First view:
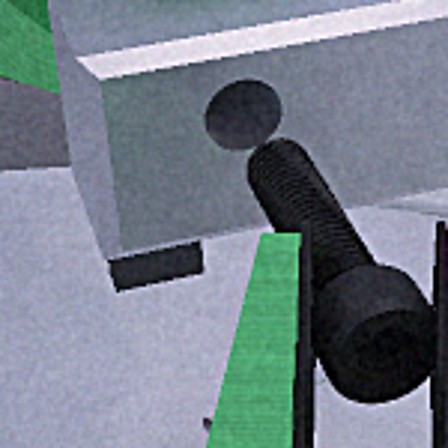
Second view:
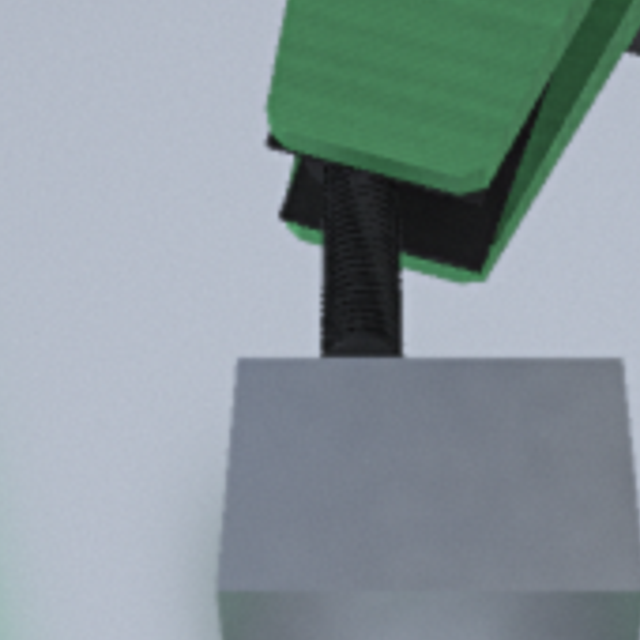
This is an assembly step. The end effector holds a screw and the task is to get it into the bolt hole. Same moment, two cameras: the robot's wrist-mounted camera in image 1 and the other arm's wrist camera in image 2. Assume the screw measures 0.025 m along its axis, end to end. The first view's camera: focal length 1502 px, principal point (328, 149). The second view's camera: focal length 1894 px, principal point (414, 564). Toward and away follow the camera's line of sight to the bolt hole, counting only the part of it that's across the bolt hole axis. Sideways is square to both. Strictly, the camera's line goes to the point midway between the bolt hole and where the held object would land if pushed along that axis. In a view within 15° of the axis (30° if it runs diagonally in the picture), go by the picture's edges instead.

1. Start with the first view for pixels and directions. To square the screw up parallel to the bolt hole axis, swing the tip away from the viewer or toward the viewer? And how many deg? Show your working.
Tip at (276, 165)
20 mm back along its center line: (361, 310)
If it were straight, that would be at (366, 315)
The difference has a component of 6.2 px toward the viewer
At about 12.06 px/mm, that's 6.2 / 12.06 = 0.5 mm
Its back end leans asin(0.5 / 20) = 1° that way, so its tip points away from the viewer
Final answer: Toward, 1°
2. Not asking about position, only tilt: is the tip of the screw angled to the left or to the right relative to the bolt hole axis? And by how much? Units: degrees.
0°
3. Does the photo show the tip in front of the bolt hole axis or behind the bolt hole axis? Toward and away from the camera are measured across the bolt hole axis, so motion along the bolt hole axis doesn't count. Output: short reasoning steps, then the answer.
The first view: tip at (276, 165), bolt hole at (243, 115)
The second view: tip at (362, 369), bolt hole at (382, 509)
Let g be the gap along the axis, d the offset away from the first view's camera, and s the offset to the right in the first view
s ≈ 0.2 mm
In the first view it looks 4.5 mm out along the axis: 0.52 g + 0.85 d = 4.5
In the second view it looks 8.1 mm out along the axis: 0.73 g - 0.25 d - 0.63 s = 8.1
Solving: g = 10.8 mm, d = -1.3 mm
Final answer: In front
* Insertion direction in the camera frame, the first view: [-0.31, -0.47, 0.83]
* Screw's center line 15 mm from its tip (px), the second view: (361, 205)
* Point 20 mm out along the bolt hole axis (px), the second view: (386, 271)
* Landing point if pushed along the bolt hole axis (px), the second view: (358, 505)
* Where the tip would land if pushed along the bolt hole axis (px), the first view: (238, 102)
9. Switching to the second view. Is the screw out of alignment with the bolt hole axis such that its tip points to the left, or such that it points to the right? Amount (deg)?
Right, 1°
